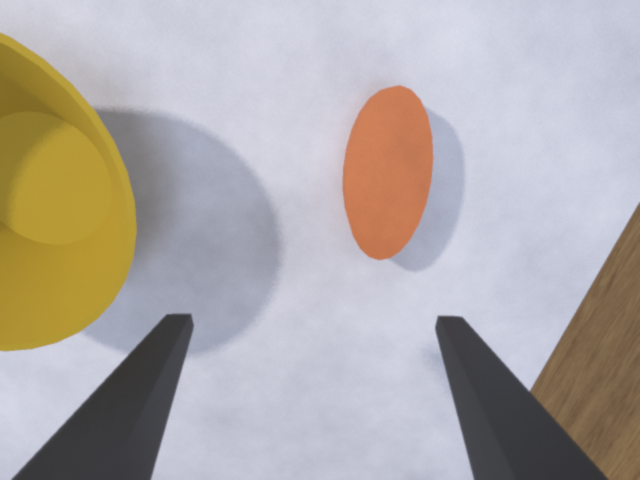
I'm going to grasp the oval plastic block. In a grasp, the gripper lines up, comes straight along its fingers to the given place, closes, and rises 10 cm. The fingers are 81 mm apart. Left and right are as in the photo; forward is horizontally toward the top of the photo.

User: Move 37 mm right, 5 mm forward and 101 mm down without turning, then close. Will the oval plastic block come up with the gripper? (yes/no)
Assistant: yes
